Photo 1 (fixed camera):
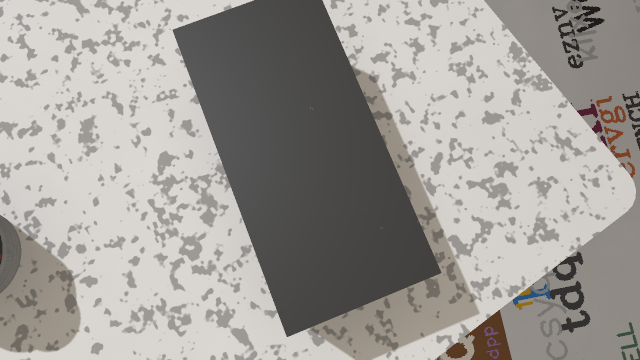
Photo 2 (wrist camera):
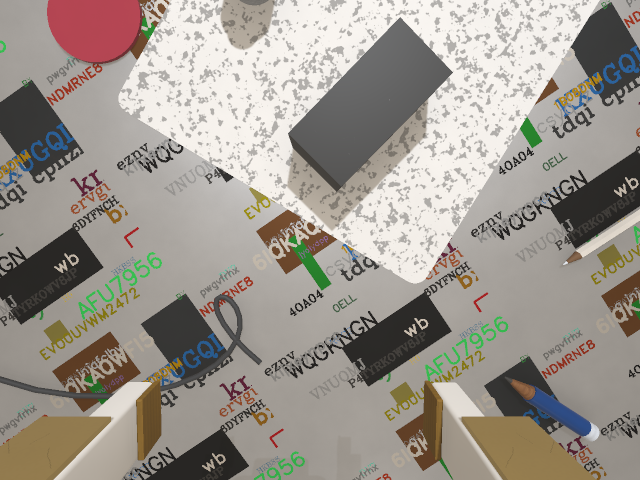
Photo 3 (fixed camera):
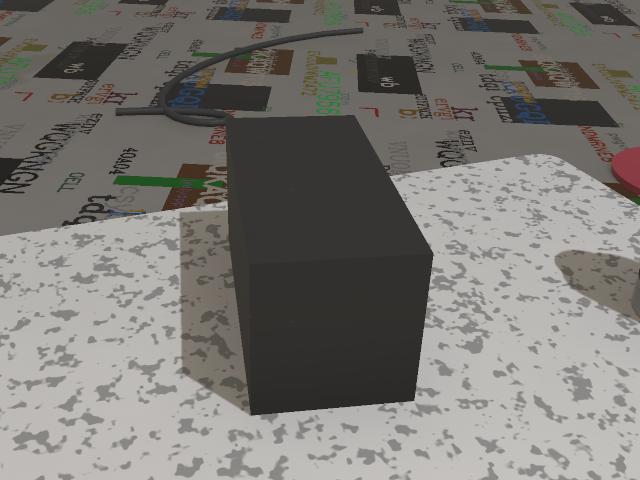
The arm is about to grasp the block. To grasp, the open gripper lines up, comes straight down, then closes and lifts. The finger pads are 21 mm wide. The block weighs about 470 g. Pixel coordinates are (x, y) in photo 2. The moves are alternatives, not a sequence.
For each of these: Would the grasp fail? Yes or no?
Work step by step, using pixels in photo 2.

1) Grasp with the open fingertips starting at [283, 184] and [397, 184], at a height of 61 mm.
Way in: clear.
The fingers overlap it by 4 mm from their tips.
They meet a corner or a slope.
That's too steep for friction to hold.
Answer: Yes

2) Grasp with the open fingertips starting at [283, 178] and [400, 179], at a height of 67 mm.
Way in: clear.
Between the pads: nothing. They close 2 mm short of it.
Answer: Yes

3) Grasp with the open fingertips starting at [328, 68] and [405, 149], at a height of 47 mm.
Way in: clear.
The fingers overlap it by 18 mm from their tips.
Width at the pads: 61 mm
Once gripped, the pads press on it head-on.
Weight: about 470 g
Center of mass: [364, 114], 2 mm horizontally from the middle of where it's gripped
The pads can hold that.
Answer: No

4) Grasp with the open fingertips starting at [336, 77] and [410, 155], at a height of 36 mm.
Way in: clear.
The fingers overlap it by 29 mm from their tips.
Width at the pads: 61 mm
Once gripped, the pads press on it head-on.
Weight: about 470 g
Center of mass: [364, 114], 4 mm horizontally from the middle of where it's gripped
The pads can hold that.
Answer: No

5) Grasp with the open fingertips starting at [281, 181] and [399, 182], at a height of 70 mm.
Way in: clear.
Between the pads: nothing. They close 5 mm short of it.
Answer: Yes
